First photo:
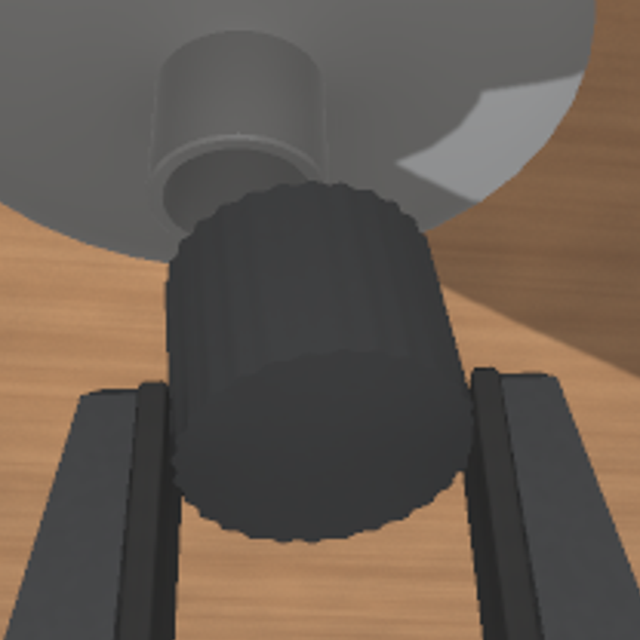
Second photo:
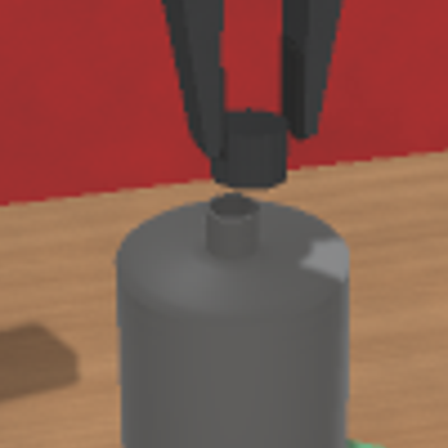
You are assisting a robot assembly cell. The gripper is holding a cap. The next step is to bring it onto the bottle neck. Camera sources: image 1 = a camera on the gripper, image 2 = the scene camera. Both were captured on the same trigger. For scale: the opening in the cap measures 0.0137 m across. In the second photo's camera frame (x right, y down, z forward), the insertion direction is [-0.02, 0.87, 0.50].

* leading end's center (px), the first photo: (300, 281)
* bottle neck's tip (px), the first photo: (238, 199)
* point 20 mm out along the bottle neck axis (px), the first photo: (231, 469)
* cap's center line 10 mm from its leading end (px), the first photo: (319, 406)
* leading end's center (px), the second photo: (248, 176)
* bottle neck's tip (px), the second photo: (232, 206)
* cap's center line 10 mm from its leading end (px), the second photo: (250, 135)
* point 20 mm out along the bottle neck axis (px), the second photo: (231, 130)
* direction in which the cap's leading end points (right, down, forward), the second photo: [-0.05, 0.93, 0.36]
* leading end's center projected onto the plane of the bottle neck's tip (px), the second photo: (249, 202)
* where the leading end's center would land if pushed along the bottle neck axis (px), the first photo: (298, 198)
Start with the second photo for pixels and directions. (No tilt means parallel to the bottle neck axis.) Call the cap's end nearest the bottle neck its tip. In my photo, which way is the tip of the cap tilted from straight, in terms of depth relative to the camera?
Toward the camera
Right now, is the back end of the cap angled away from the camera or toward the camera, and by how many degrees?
Away from the camera, 9 degrees
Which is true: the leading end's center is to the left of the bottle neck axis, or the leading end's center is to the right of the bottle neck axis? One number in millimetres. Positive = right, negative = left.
3.8
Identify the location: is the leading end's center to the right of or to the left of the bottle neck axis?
right
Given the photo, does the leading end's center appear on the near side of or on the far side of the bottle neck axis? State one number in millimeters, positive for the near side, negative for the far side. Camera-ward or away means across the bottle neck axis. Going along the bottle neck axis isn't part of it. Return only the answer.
-1.4
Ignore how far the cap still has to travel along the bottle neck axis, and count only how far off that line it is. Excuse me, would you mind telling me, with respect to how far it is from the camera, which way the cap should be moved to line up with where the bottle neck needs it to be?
Nearer the camera
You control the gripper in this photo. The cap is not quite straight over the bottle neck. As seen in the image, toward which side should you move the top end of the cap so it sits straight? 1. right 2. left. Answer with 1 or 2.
2
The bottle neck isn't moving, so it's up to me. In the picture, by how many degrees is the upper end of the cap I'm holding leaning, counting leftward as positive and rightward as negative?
-3°
